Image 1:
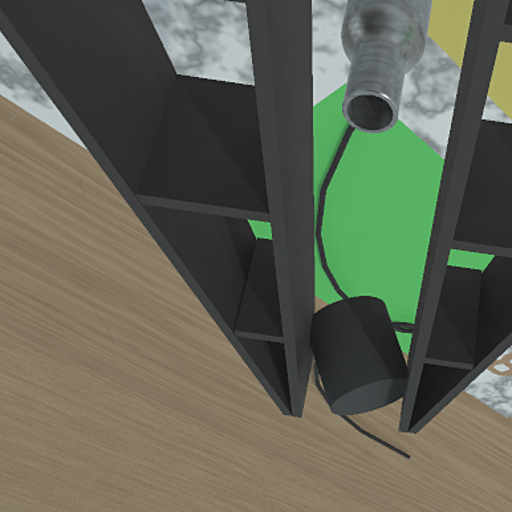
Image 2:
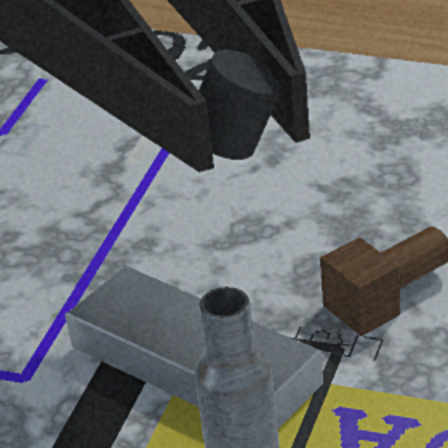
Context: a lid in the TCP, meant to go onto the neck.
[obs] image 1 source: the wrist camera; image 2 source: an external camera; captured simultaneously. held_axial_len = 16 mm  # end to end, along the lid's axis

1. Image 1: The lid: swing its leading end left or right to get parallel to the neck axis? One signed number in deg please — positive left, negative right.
-26

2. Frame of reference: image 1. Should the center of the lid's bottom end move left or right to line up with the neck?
left

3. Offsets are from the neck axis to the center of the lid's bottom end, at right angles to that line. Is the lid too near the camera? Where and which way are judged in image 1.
No

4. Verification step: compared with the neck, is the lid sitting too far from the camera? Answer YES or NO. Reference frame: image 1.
YES

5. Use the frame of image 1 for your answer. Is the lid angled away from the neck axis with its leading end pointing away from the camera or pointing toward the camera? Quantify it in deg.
toward, 5°

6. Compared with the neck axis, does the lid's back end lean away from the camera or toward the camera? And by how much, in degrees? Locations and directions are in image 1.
away, 5°
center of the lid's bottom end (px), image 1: [345, 316]
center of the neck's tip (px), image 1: [369, 112]
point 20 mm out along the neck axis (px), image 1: [355, 190]
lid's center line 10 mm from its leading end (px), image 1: [361, 366]
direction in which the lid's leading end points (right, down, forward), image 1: [-0.31, -0.90, 0.31]
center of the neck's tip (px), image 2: [224, 302]
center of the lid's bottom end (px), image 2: [219, 138]
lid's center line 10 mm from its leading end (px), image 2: [237, 97]
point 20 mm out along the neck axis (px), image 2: [215, 230]
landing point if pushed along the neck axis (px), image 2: [239, 310]
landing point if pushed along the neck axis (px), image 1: [377, 129]

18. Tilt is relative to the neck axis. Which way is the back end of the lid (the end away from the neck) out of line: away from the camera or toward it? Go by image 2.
Away from the camera

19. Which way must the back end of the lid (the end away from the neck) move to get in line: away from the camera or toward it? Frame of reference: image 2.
Toward it
